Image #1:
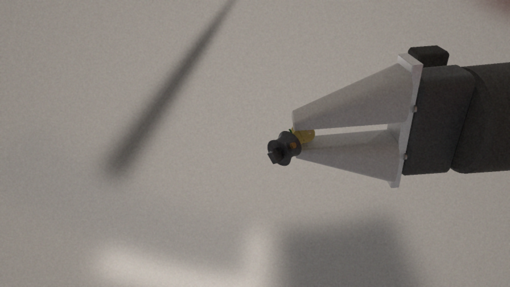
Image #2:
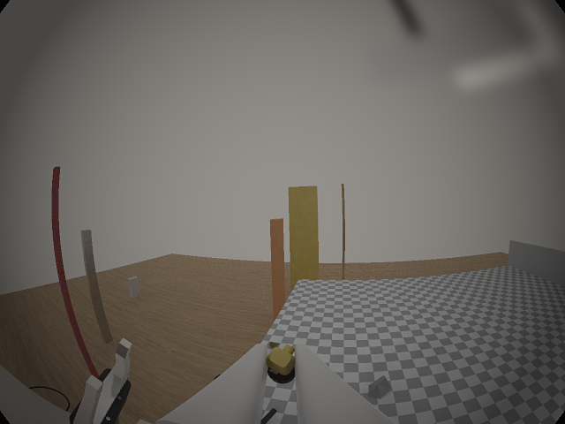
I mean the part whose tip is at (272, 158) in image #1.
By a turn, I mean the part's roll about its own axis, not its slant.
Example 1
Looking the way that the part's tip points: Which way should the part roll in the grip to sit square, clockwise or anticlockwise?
Anticlockwise
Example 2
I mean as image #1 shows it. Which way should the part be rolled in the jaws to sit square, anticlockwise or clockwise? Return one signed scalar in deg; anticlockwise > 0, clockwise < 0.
-32
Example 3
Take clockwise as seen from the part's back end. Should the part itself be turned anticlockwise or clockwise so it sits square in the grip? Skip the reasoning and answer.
Anticlockwise
